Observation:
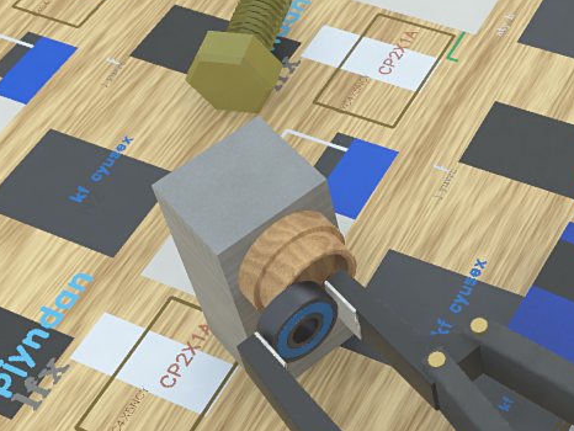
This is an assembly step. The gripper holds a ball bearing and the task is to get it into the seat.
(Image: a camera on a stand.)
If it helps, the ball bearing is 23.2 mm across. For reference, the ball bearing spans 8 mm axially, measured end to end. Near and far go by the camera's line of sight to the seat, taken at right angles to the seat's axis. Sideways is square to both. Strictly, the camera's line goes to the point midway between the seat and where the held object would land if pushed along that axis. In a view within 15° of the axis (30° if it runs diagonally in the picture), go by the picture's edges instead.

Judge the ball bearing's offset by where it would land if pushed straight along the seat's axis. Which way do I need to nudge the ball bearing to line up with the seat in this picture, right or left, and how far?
Right, 10 mm
